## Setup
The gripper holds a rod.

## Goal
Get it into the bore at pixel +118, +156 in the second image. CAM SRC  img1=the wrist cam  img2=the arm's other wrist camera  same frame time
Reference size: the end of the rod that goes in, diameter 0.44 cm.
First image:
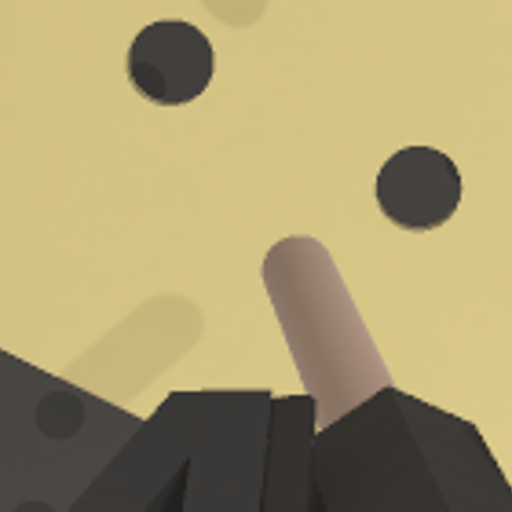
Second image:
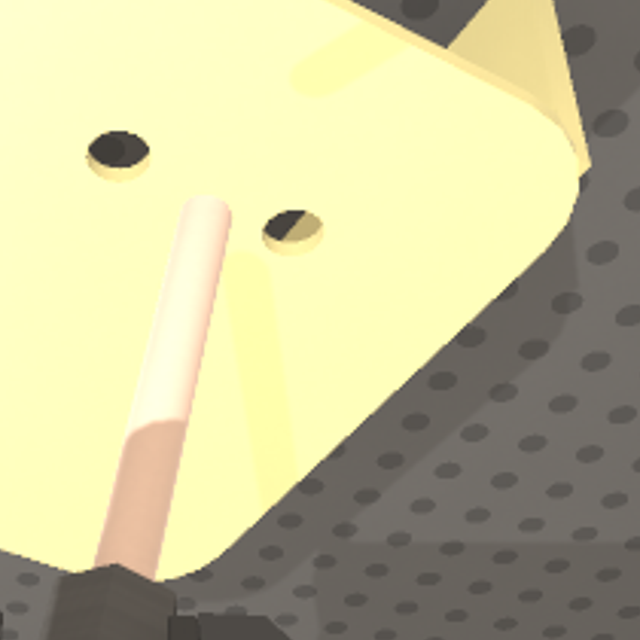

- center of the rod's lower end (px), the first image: (296, 268)
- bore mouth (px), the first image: (418, 188)
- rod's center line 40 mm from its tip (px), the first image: (386, 471)
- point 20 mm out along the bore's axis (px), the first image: (414, 242)
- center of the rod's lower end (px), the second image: (207, 213)
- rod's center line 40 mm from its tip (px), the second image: (120, 588)
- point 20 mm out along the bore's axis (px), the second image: (114, 321)
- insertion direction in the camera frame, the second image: [0.03, -0.83, 0.56]
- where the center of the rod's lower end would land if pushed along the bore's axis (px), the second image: (205, 129)
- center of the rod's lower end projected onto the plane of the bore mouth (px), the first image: (306, 238)

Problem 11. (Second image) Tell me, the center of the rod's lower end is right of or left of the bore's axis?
right

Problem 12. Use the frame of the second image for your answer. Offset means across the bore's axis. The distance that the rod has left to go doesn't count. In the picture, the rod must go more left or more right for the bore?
More left

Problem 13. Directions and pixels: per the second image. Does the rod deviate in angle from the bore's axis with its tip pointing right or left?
right

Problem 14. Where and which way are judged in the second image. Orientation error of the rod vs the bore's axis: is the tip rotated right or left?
right

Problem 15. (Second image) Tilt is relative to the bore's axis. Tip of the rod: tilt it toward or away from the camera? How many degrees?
Toward, 4°

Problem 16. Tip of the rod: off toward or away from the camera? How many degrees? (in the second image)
Away, 4°

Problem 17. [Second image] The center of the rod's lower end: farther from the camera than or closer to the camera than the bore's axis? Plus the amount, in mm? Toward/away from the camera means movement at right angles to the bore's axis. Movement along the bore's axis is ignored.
closer, 3 mm

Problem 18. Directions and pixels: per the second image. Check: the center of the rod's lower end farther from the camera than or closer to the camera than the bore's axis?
closer

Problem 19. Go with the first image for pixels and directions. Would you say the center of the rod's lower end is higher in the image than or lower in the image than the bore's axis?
lower

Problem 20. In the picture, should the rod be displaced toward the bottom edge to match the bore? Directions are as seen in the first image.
No
